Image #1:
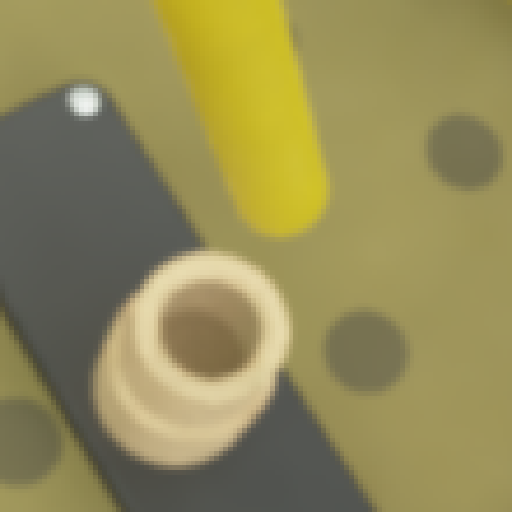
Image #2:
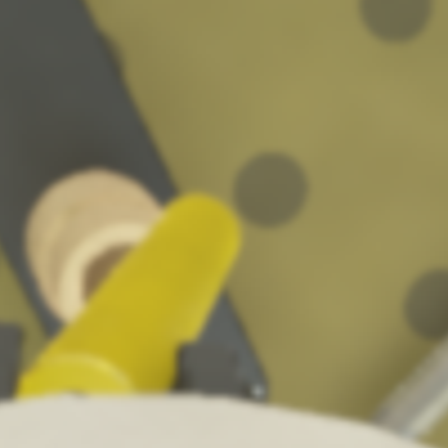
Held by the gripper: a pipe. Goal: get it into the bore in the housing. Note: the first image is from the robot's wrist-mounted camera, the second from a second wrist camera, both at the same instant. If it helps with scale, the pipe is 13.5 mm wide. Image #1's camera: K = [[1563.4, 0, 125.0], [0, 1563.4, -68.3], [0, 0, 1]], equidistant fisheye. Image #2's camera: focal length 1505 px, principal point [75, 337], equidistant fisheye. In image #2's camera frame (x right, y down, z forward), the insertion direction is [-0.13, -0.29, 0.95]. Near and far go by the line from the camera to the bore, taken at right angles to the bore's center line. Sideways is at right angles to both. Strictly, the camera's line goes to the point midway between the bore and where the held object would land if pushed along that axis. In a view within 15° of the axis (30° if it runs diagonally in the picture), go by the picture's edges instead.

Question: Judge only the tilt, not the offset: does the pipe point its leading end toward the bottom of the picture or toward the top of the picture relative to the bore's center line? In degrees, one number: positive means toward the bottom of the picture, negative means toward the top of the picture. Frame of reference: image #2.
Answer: 2

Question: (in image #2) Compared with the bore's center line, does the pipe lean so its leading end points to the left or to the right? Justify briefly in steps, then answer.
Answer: Leading end at [198, 236]
50 mm back along its center line: [152, 306]
If it were straight, that would be at [279, 322]
The difference has a component of 122.7 px to the left
At about 7.54 px/mm, that's 122.7 / 7.54 = 16.3 mm
Its rear end leans asin(16.3 / 50) = 19° that way, so its leading end points to the right
Answer: right

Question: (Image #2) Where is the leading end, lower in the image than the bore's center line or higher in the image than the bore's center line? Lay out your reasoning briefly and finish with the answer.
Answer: Leading end at [198, 236], bore at [127, 289]
Gap along the axis ≈ 19.7 mm
Pushed straight in, it lands at [174, 210]
Its miss has a component of 77.3 px toward the top of the picture
Scale that way ≈ 5.58 px/mm
Offset = 77.3 / 5.58 = 13.9 mm
Answer: higher

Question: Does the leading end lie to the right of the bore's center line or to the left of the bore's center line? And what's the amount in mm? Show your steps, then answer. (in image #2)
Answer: Leading end at [198, 236], bore at [127, 289]
Gap along the axis ≈ 19.7 mm
Pushed straight in, it lands at [174, 210]
Its miss has a component of 46.1 px to the right
Scale that way ≈ 5.65 px/mm
Offset = 46.1 / 5.65 = 8.2 mm
Answer: 8.2 mm right
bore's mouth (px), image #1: [211, 326]
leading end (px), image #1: [281, 192]
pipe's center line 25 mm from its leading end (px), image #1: [258, 121]
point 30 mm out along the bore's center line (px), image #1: [251, 263]
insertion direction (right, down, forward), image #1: [-0.12, 0.51, 0.85]
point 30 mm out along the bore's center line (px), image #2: [159, 338]
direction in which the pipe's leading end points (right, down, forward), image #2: [0.20, -0.25, 0.95]
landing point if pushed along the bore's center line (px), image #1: [254, 238]

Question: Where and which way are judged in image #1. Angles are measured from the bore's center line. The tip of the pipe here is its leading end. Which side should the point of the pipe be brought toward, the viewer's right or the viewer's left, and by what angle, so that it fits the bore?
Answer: The viewer's left, 17°

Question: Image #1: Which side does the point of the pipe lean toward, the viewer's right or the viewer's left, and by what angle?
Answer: The viewer's right, 17°
